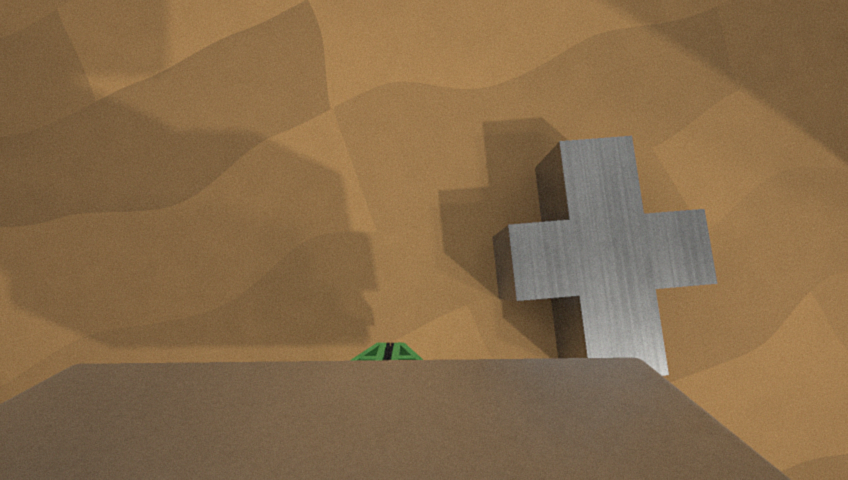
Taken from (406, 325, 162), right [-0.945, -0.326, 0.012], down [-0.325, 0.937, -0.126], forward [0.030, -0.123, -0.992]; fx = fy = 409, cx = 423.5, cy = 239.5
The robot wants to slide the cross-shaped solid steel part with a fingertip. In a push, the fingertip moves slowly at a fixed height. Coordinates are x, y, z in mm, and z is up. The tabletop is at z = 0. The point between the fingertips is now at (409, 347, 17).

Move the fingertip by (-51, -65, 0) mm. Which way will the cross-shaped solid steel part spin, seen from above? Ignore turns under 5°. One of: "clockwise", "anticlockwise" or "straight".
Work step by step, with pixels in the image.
The push goes from (390, 350) to (583, 223).
In the image, it goes mostly right.
The center of mass is at (593, 257).
The push's line passes above the center of mass.
Pushing right, above the center of mass, turns it clockwise.
Answer: clockwise

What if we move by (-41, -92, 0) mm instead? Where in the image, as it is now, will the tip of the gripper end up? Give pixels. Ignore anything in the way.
(579, 146)

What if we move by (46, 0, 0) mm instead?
(266, 306)

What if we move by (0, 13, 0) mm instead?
(377, 387)
